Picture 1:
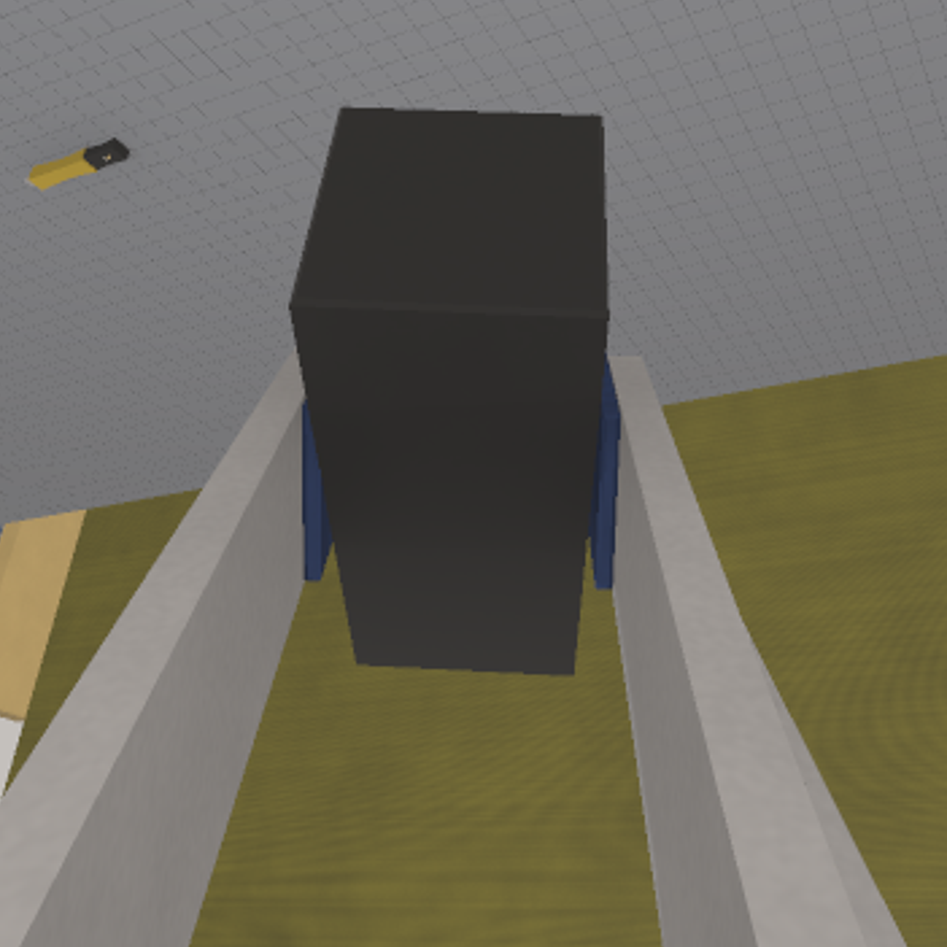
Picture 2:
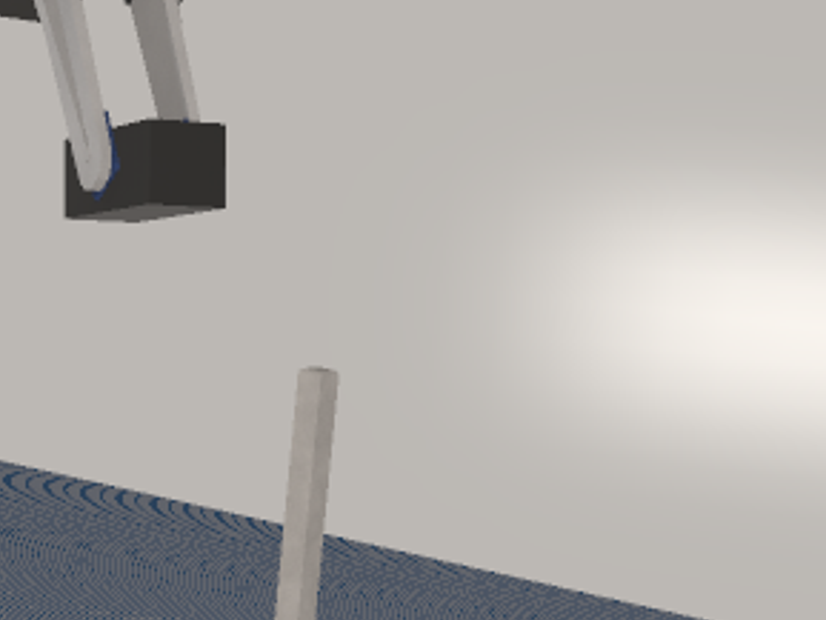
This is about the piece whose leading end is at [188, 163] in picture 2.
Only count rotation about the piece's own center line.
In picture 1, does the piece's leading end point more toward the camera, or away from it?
away
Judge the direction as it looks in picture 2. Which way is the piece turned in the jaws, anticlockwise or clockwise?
anticlockwise
